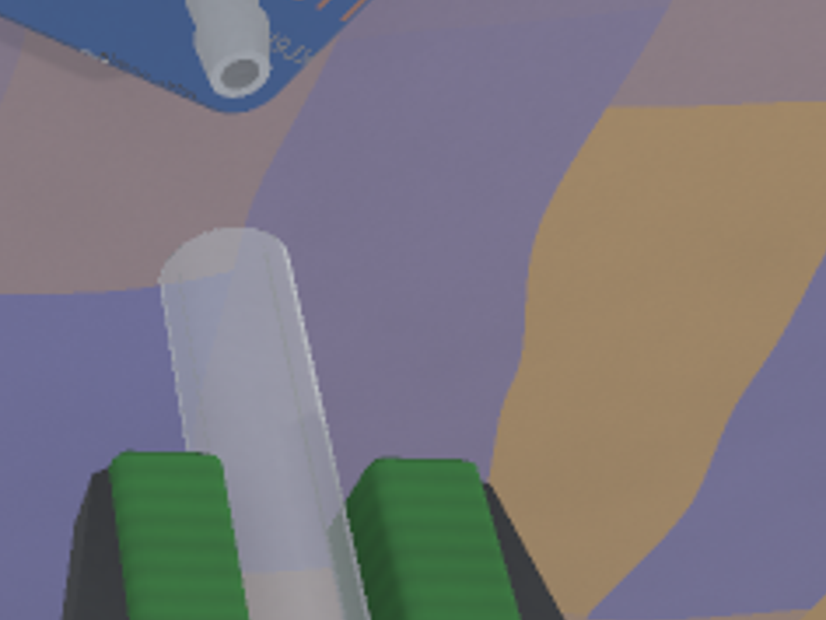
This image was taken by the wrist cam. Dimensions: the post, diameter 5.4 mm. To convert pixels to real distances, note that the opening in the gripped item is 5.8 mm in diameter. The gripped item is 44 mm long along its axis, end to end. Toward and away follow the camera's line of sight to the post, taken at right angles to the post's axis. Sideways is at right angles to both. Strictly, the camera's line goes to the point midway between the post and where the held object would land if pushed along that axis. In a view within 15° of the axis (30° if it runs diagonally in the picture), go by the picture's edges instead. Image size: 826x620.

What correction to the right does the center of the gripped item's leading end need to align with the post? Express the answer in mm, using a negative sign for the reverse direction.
+3.6

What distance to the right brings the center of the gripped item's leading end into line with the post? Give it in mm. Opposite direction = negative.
+3.6

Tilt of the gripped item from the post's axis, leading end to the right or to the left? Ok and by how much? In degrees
0 deg
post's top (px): (240, 74)
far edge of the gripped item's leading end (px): (231, 307)
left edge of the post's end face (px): (210, 83)
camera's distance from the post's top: 11.8 cm
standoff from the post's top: 18.4 mm
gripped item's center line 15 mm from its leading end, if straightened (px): (258, 451)
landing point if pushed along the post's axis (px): (187, 80)
